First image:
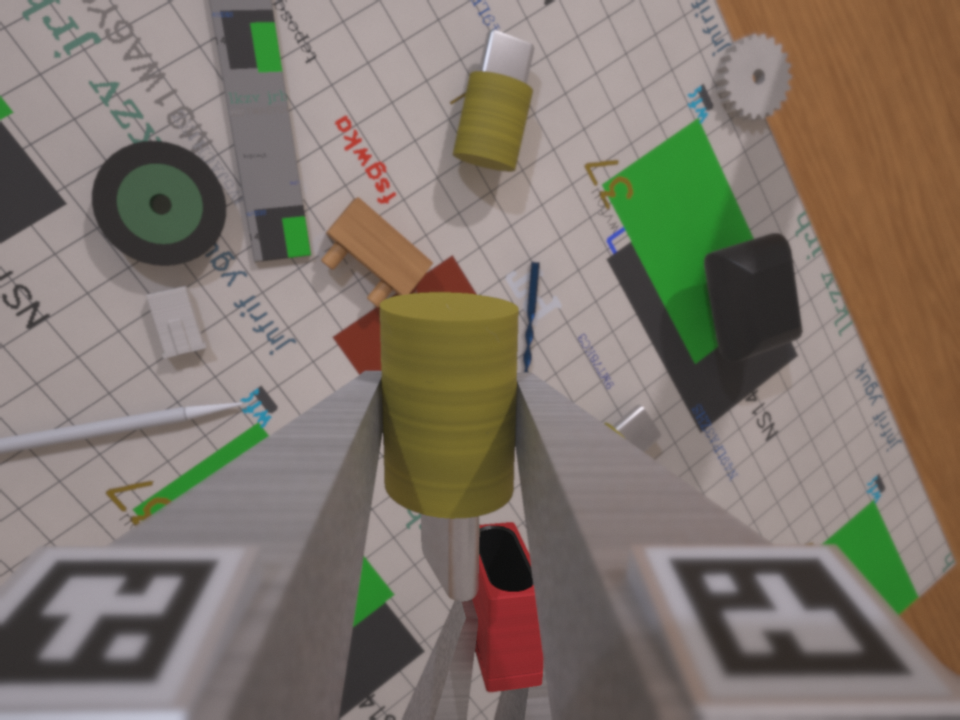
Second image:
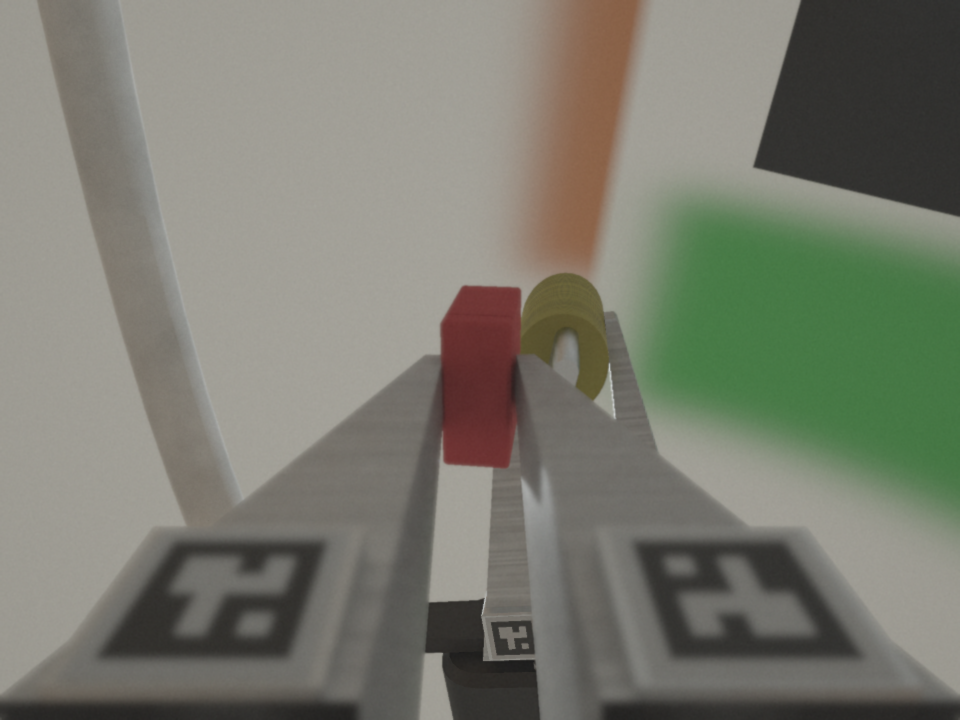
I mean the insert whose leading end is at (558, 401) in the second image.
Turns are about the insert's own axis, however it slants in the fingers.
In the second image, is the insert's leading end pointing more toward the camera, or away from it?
Toward
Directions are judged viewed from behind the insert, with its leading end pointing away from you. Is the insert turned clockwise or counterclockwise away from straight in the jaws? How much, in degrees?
Counterclockwise, 19°
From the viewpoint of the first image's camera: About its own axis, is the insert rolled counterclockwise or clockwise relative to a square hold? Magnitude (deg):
Counterclockwise, 19°
